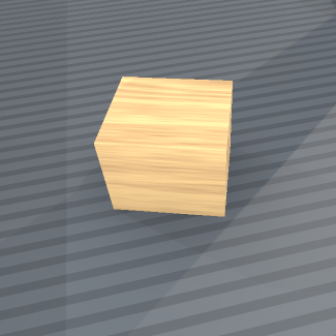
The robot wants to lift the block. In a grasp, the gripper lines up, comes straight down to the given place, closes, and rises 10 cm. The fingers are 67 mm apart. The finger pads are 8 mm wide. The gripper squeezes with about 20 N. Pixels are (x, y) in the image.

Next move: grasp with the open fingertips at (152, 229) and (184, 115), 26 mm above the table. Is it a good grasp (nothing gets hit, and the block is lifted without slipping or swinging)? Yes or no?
No
